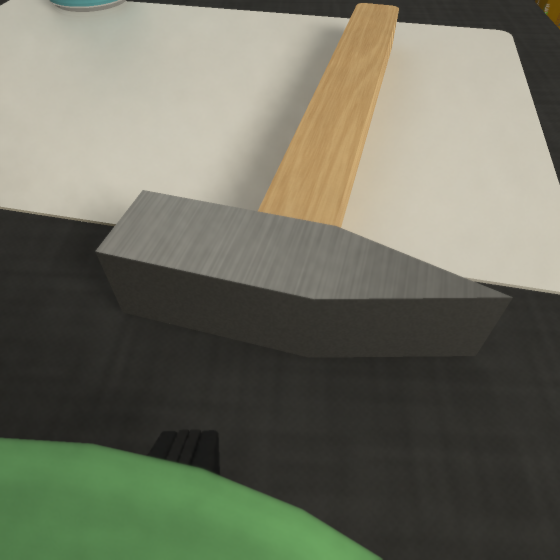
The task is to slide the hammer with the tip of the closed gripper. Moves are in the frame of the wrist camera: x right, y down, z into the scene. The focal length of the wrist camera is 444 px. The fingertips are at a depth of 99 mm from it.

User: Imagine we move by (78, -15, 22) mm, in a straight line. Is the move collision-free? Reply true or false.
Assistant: true

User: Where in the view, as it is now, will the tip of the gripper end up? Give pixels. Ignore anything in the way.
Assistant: (492, 376)

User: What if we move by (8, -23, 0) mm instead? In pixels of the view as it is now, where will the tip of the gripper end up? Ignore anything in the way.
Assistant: (226, 362)

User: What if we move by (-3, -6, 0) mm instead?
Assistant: (178, 437)
